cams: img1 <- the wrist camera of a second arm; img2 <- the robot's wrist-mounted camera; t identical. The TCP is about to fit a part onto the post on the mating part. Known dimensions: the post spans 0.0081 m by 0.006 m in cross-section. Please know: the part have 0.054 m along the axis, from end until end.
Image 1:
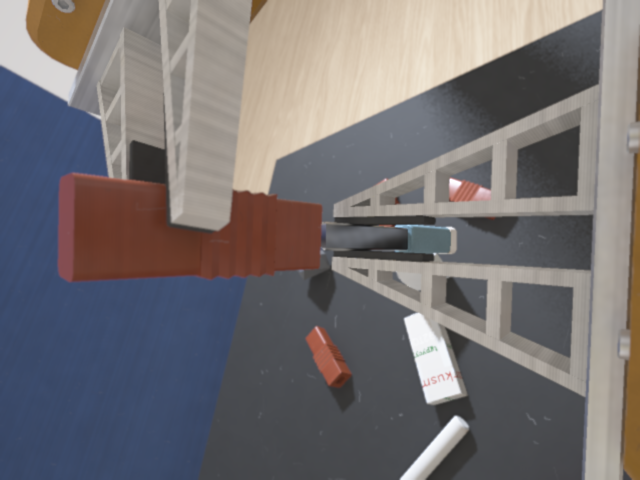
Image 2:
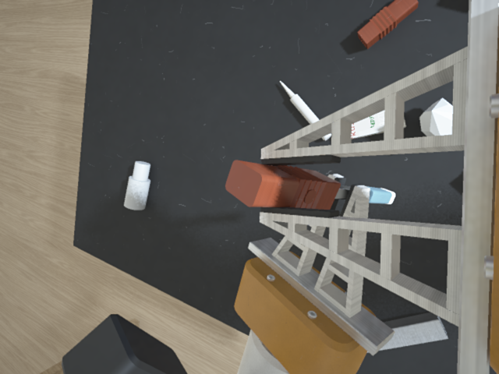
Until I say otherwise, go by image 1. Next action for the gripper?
Twist the part 3 degrees counterclockwise, as seen from its tail end. Then slide it straight on.

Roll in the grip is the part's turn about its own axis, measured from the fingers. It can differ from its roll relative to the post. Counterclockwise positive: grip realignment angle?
+24°

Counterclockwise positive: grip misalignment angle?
-24°

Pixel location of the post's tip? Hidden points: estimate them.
(316, 236)

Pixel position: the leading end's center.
(302, 235)

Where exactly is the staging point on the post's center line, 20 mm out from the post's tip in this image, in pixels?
(257, 234)

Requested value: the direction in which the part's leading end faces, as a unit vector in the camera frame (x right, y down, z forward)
[0.72, 0.00, 0.70]

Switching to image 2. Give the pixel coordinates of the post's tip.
(327, 190)

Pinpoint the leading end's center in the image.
(321, 190)

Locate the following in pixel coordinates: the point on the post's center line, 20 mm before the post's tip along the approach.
(304, 188)

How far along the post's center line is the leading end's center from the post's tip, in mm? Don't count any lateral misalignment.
5 mm

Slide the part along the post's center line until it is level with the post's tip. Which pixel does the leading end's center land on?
(327, 190)

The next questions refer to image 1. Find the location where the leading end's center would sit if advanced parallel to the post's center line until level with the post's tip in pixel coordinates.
(315, 236)
